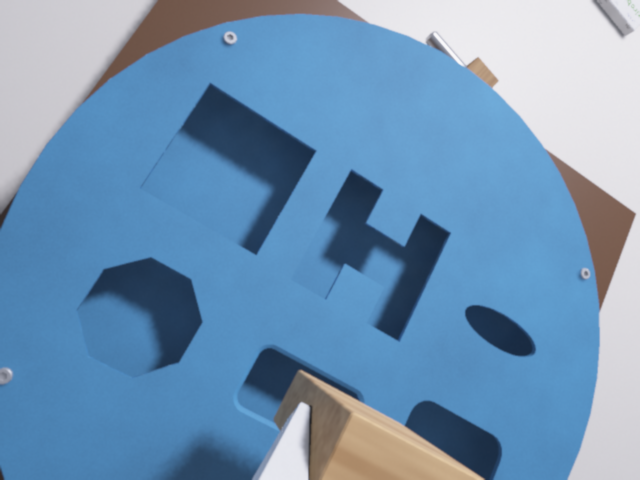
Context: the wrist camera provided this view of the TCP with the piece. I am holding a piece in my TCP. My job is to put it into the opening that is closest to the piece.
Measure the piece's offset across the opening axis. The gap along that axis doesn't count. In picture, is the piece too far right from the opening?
Yes
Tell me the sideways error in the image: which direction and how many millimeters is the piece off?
Right, 3.5 mm
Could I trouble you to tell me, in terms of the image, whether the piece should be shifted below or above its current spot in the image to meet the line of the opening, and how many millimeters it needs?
Below, 1.8 mm
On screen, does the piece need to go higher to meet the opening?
No
